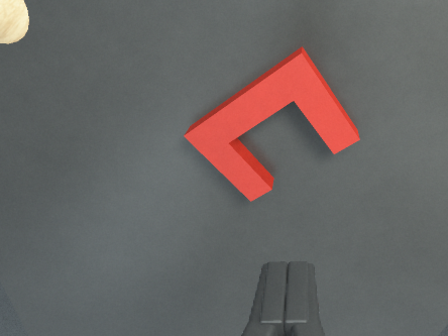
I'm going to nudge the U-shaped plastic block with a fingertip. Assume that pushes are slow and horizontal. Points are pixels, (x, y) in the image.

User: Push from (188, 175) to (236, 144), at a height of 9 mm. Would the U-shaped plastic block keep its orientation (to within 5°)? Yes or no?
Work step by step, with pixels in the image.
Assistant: In the image, it goes mostly right.
The center of mass is at (267, 125).
The push's line passes through the center of mass.
Pushing right, through the center of mass, slides it with almost no turn.
Answer: Yes
